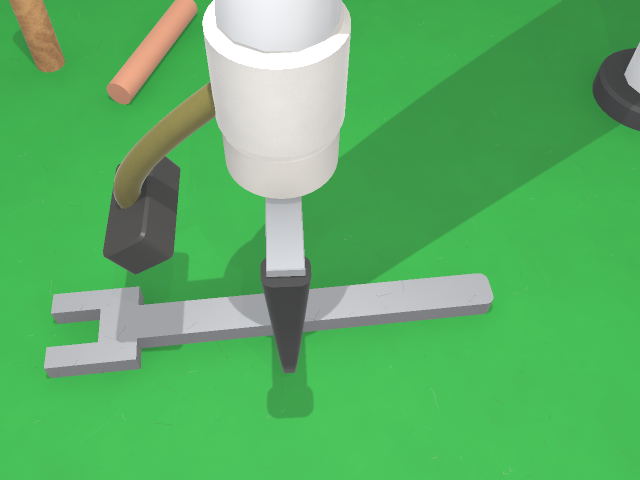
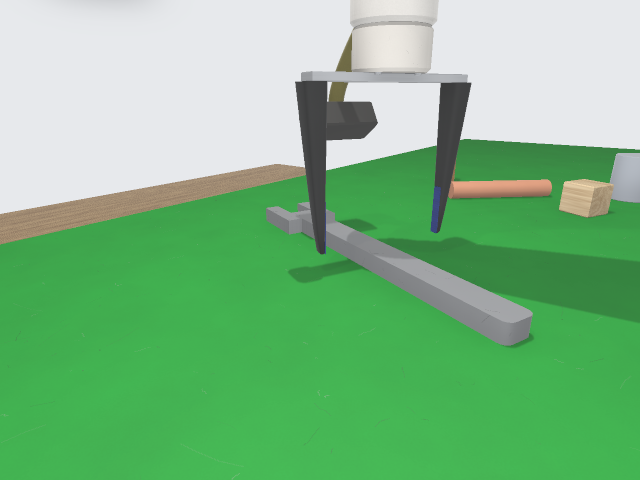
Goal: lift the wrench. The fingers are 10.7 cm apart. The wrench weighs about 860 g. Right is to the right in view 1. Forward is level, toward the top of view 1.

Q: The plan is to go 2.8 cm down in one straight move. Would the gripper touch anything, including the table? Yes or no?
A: Yes
